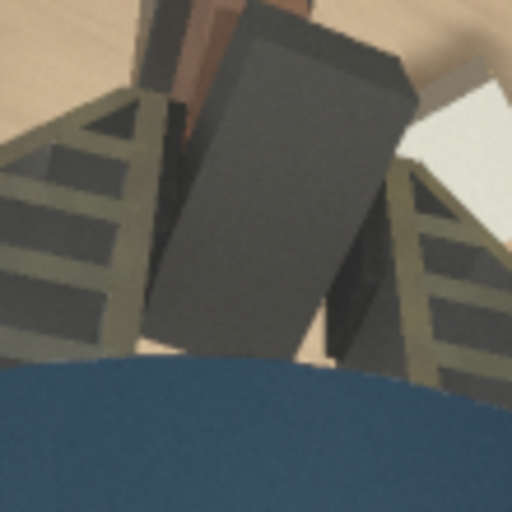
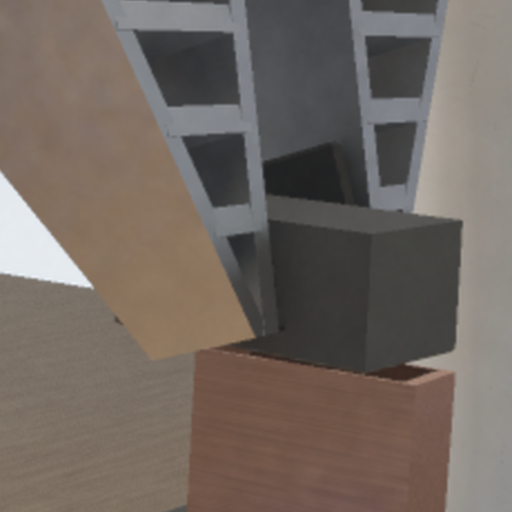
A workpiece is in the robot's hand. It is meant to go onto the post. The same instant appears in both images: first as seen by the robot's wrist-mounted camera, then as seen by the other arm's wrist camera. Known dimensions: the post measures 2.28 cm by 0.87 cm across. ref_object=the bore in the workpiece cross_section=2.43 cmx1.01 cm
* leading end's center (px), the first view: [261, 165]
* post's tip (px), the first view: [230, 120]
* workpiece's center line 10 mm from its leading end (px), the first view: [269, 211]
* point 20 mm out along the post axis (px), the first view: [236, 210]
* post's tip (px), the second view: [323, 359]
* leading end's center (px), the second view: [280, 337]
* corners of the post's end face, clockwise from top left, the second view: [195, 347], [241, 336], [455, 371], [415, 385]
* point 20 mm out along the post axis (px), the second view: [337, 146]
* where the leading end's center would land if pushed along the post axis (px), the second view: [279, 360]
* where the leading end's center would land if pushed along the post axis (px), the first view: [260, 157]
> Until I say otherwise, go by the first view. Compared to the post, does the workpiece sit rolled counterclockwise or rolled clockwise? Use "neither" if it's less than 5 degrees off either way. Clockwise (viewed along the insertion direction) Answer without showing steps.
clockwise
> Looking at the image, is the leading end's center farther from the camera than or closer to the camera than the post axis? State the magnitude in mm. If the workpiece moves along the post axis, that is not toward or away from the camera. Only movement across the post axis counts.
farther, 3.8 mm
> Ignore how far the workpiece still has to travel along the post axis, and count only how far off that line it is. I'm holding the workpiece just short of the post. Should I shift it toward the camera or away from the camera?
I should shift it toward the camera.
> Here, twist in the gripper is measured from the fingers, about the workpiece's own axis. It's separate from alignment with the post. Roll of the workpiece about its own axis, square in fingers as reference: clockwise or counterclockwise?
clockwise
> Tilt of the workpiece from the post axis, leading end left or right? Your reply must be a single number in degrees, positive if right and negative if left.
-1.1
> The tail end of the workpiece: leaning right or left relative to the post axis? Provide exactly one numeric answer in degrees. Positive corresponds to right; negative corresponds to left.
1.1
